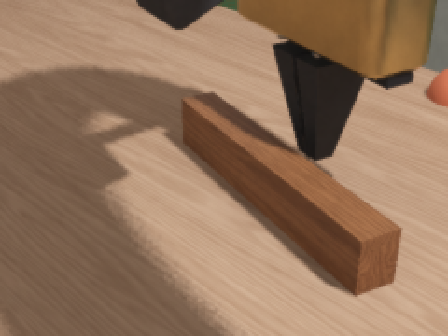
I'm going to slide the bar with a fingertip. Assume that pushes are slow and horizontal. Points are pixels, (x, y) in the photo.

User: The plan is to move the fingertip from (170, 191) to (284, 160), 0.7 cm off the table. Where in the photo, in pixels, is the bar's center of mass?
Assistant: (272, 177)

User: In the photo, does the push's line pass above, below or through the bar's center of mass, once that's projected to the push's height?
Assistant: Above it

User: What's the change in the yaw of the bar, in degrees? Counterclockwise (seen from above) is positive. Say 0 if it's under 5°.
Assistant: -28
